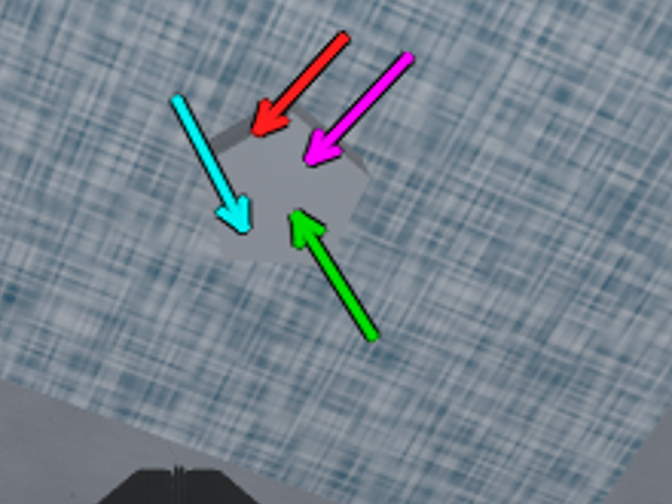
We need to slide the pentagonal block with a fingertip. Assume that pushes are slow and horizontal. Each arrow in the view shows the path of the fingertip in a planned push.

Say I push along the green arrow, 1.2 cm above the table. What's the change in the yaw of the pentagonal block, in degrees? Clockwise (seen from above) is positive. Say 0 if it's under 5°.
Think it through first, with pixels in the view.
The push goes from (372, 336) to (296, 216).
In the view, it goes mostly up.
The center of mass is at (280, 186).
The push's line passes through the center of mass.
Pushing up, through the center of mass, slides it with almost no turn.
Answer: 0
